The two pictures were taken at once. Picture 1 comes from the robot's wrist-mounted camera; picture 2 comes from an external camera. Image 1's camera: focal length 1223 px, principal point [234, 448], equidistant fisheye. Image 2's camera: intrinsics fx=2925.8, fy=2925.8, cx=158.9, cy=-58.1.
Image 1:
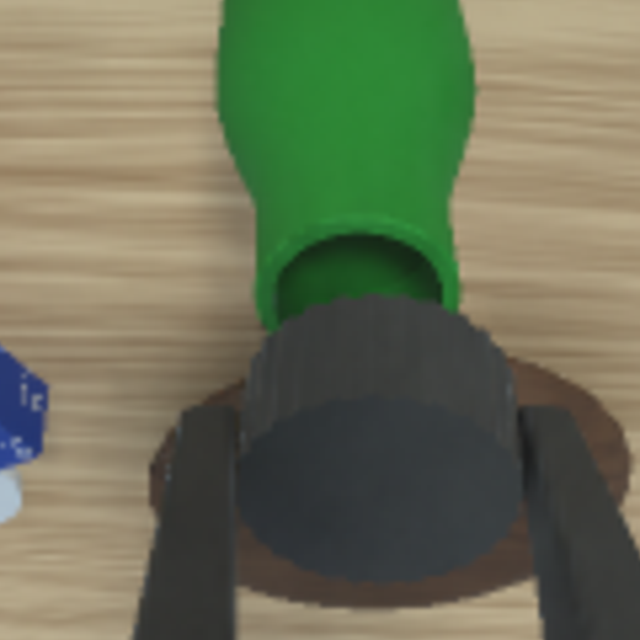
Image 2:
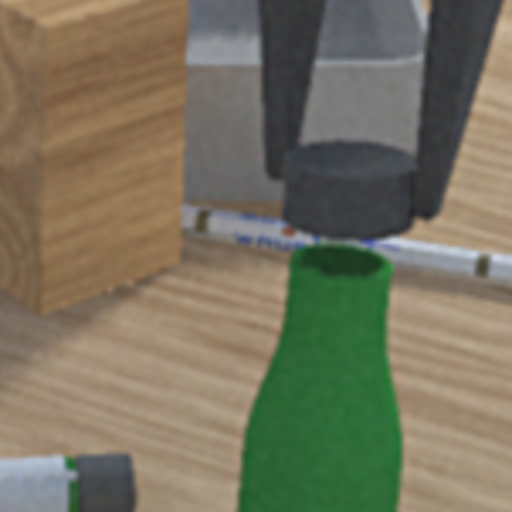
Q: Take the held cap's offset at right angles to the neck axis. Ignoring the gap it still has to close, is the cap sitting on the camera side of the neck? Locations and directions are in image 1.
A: No
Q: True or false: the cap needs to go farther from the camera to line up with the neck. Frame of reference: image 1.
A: False
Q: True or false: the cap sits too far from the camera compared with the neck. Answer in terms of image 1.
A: True
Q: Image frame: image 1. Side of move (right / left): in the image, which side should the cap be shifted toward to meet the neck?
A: Left
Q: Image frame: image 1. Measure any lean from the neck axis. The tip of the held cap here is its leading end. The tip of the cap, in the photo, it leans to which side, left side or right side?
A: right
